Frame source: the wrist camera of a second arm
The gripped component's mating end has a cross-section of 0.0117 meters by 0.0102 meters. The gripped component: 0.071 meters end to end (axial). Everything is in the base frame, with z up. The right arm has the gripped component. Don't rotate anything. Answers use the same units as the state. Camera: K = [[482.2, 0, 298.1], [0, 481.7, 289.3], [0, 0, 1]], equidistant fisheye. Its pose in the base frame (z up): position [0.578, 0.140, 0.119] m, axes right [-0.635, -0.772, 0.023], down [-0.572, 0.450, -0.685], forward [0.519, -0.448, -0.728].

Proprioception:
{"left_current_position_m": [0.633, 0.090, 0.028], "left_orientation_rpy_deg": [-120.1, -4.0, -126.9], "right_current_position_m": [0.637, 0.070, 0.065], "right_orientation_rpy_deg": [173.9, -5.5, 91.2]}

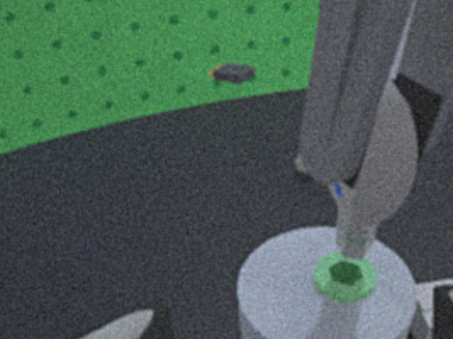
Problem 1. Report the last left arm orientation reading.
[-120.1, -4.0, -126.9]
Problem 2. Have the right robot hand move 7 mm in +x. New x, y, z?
[0.644, 0.070, 0.065]
